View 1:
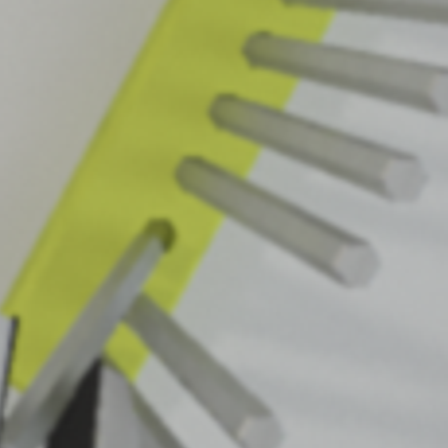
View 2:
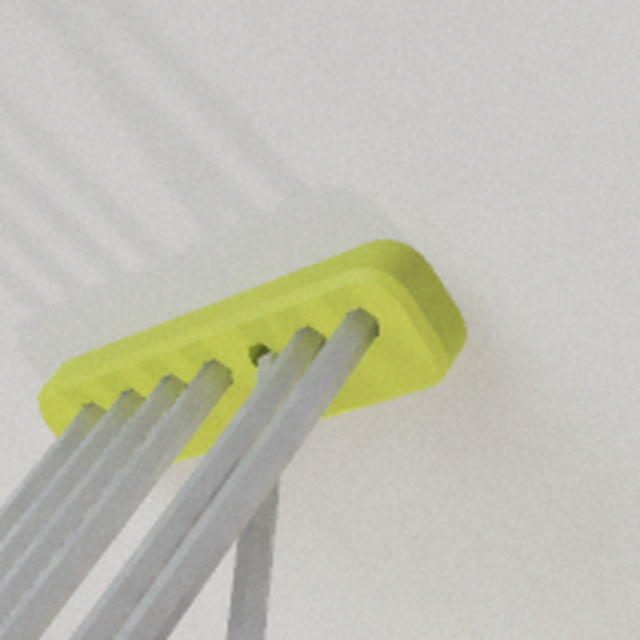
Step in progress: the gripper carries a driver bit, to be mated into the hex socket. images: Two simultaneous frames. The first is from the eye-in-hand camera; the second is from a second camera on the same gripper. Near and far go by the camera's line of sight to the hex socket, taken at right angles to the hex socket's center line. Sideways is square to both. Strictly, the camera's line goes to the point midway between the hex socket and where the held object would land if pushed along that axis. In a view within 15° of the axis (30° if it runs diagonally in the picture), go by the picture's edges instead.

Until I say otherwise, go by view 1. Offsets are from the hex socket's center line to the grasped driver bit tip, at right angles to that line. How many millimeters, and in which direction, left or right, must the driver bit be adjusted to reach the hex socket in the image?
1.9 mm, right

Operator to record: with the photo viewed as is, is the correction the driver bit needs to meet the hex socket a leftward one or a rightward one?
Rightward

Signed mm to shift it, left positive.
-1.9 mm

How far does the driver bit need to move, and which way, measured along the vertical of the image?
1.7 mm toward the top

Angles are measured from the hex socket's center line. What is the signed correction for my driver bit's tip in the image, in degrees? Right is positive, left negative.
-21°

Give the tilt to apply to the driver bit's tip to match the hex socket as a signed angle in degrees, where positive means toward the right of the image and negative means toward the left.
-21°

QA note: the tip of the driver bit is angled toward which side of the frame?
Right

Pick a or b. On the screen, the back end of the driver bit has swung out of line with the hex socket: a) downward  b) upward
a
